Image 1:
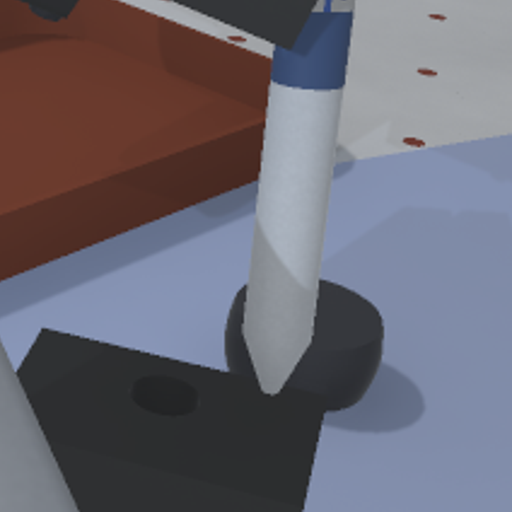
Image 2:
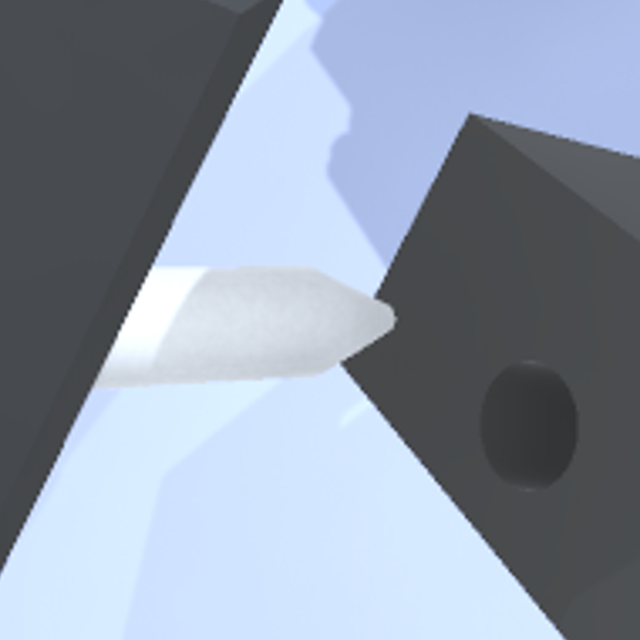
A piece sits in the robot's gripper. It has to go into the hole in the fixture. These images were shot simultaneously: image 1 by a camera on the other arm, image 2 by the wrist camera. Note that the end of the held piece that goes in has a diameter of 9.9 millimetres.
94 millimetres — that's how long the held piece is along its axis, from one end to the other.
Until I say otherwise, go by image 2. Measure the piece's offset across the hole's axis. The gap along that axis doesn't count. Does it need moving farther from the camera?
No.
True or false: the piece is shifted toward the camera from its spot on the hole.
False
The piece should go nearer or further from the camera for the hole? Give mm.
Nearer, 13 mm.
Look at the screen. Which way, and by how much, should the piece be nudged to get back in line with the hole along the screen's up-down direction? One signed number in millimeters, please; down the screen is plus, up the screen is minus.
+7 mm
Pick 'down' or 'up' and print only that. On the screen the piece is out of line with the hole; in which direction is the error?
up
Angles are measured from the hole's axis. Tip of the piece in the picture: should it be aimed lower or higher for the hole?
lower
